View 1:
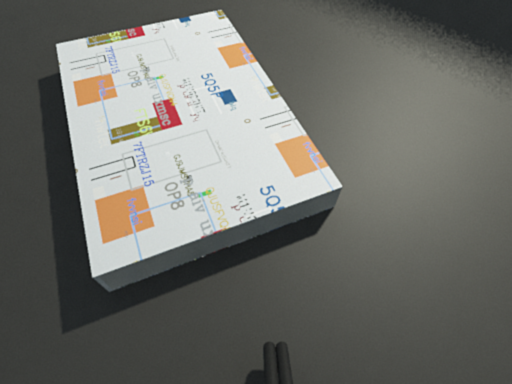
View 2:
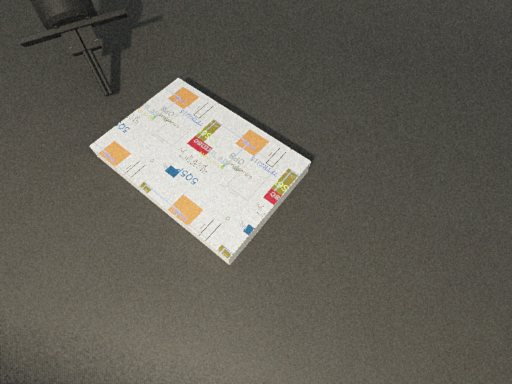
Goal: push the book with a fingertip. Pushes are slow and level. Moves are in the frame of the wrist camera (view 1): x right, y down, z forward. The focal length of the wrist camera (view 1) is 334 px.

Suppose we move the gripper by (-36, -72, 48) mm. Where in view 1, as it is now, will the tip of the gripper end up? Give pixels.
(208, 185)

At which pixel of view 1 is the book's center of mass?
(179, 116)

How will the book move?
It slides along with almost no turn.

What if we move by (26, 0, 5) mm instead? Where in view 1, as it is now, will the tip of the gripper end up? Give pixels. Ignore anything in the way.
(332, 344)

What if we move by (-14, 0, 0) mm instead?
(243, 348)

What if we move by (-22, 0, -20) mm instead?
(218, 373)

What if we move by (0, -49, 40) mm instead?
(270, 226)

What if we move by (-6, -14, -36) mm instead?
(262, 359)

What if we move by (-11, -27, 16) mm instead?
(251, 277)
